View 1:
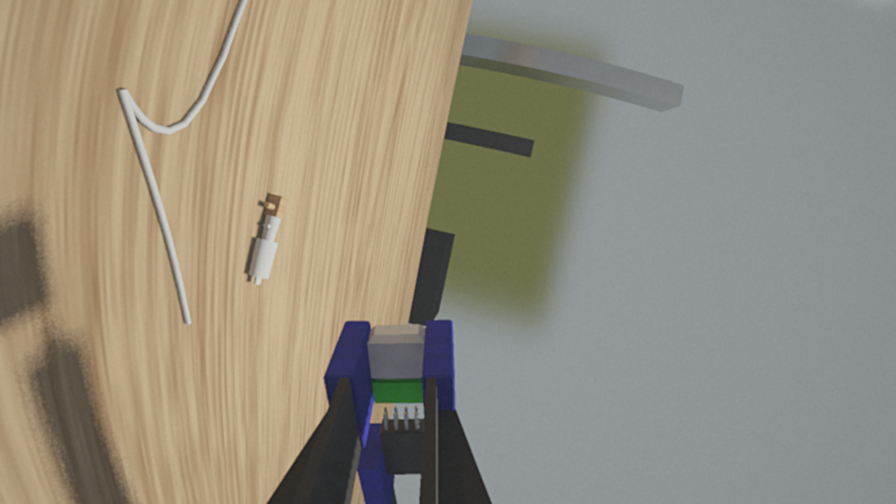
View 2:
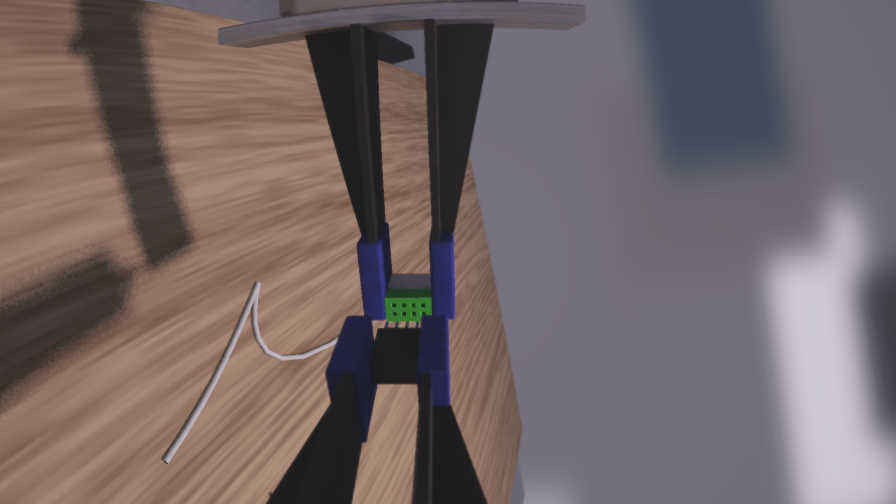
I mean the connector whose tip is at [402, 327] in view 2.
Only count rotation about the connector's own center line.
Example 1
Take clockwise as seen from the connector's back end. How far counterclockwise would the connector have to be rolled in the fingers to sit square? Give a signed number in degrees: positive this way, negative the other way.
0
